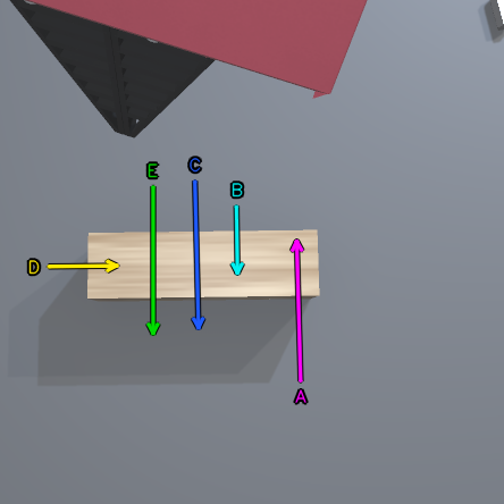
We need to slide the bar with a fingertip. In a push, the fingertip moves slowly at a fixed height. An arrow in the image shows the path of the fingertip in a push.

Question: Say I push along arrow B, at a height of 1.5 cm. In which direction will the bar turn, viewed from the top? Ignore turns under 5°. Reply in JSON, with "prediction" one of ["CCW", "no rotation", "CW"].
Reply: {"prediction": "CW"}

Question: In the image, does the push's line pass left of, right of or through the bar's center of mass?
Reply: Right of it

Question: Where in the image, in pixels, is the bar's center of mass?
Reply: (204, 267)

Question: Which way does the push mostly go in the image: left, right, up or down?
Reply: down

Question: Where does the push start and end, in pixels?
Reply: From (236, 206) to (237, 273)
